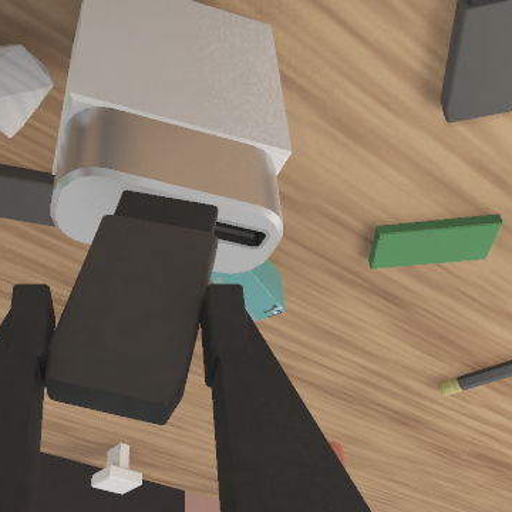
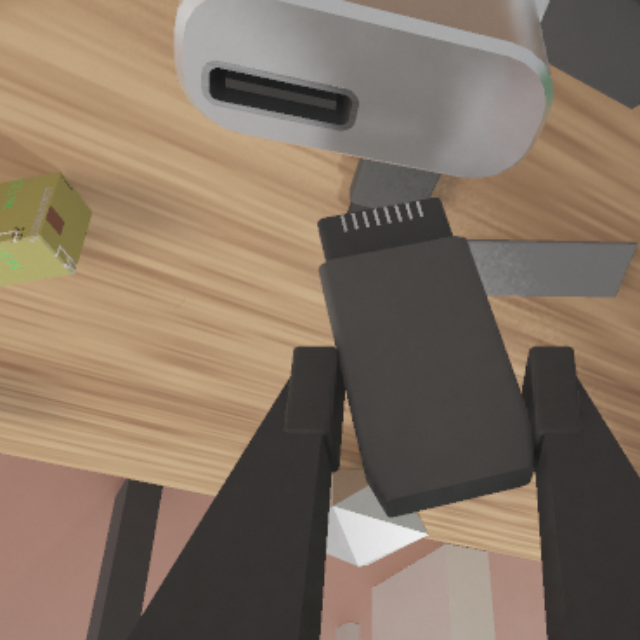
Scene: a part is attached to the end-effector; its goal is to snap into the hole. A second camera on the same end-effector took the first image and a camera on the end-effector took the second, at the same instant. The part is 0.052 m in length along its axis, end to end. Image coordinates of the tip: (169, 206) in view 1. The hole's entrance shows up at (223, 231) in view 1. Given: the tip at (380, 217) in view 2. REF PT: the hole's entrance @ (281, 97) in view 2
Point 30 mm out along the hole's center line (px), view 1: (229, 330)
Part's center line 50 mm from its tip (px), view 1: (108, 394)
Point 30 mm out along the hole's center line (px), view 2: (266, 235)
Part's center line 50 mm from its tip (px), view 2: (457, 481)
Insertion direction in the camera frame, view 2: [-0.04, -0.85, 0.52]
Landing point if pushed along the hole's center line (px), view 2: (379, 180)
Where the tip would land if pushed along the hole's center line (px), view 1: (169, 177)

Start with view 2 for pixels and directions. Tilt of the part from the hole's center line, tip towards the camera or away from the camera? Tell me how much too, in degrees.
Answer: Towards, 2°

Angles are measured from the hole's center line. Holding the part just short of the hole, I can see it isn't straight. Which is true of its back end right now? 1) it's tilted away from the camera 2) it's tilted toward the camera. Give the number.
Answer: 1

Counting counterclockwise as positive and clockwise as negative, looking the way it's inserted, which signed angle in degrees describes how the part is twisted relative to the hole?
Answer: 15°

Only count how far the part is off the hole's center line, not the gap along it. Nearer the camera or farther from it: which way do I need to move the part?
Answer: Nearer the camera.

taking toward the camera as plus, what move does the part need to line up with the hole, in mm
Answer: +14.4 mm

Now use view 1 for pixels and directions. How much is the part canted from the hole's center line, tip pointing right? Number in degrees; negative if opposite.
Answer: 11

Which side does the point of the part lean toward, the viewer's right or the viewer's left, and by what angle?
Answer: The viewer's right, 11°
